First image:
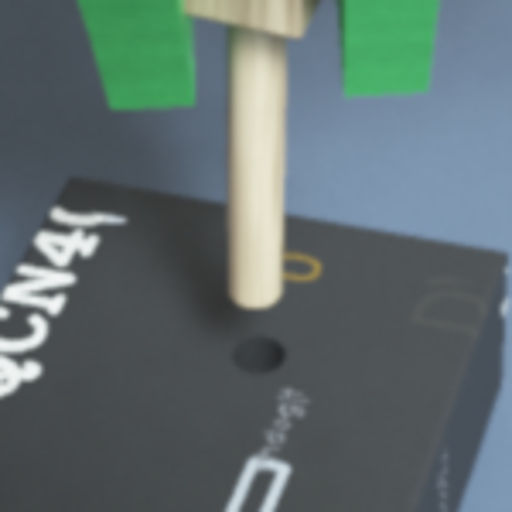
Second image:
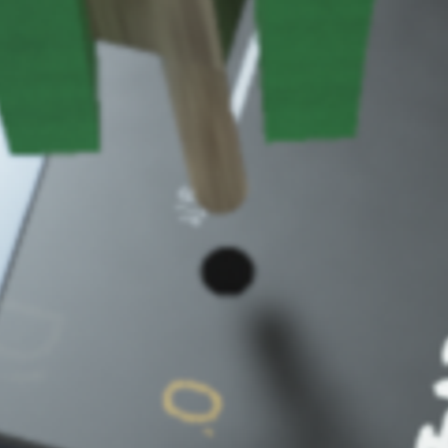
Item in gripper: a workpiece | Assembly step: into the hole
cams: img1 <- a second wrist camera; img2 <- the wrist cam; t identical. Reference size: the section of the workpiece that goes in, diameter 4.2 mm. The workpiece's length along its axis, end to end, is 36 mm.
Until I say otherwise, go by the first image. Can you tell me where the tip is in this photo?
(254,289)
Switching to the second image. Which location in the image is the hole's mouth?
(227,271)
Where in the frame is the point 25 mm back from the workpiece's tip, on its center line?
(180,8)
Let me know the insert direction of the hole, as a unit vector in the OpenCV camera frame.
[-0.02, 0.20, 0.98]
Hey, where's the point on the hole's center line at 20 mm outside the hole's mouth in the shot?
(221,149)
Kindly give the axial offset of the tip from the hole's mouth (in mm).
9.4 mm
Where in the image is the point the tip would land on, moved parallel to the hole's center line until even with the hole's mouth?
(223,243)
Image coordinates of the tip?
(220,188)
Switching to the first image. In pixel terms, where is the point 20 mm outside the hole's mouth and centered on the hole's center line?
(241,161)
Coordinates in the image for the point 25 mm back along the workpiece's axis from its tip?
(257,11)
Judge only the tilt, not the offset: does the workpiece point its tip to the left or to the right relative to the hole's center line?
left
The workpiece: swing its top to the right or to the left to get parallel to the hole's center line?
left
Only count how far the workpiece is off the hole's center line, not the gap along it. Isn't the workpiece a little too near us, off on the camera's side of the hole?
Yes
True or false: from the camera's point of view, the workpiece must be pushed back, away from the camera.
True
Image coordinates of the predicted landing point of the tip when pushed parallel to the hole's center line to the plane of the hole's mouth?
(262,375)
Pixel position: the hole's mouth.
(259,355)
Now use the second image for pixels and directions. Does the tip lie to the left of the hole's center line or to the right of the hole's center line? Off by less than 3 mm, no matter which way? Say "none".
none
